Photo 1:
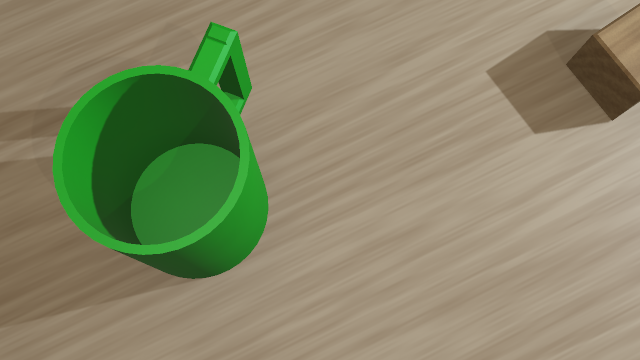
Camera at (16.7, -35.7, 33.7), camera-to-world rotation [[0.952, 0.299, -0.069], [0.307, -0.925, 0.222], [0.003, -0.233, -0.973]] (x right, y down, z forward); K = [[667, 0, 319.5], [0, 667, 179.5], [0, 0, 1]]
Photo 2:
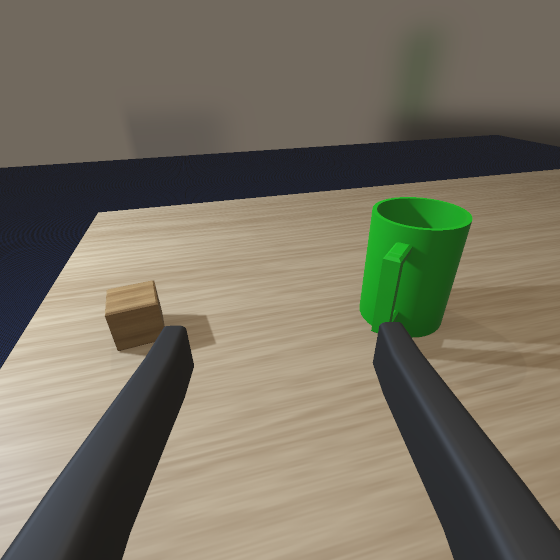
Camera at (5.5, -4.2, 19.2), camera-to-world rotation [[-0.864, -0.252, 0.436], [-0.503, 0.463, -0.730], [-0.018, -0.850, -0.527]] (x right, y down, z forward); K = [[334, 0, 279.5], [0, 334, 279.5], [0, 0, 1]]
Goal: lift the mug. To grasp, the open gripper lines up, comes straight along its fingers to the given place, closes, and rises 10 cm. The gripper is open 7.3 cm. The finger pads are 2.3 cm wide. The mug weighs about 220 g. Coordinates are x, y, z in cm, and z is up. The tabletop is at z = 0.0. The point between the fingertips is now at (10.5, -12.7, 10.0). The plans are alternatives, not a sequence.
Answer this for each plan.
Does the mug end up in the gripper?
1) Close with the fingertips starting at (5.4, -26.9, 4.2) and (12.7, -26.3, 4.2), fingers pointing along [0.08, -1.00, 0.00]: Yes.
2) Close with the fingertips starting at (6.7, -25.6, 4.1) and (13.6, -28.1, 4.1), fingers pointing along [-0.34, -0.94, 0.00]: Yes.
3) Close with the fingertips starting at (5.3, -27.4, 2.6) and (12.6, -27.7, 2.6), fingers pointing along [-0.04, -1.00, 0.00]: Yes.
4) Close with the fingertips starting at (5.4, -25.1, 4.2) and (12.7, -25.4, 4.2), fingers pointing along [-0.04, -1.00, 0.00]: Yes.
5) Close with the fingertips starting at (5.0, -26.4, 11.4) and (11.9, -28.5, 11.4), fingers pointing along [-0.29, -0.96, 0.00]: No.
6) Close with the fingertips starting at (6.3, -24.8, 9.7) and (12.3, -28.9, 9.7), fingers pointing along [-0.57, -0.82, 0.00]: No.
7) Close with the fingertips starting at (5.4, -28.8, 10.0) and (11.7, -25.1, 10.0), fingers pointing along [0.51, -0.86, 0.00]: No.
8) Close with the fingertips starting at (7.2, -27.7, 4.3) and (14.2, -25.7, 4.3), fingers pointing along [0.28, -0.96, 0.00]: Yes.
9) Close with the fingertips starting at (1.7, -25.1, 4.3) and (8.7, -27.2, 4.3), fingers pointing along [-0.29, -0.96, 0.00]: No.
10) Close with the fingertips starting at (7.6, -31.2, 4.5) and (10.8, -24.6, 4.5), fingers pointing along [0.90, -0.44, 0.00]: No.
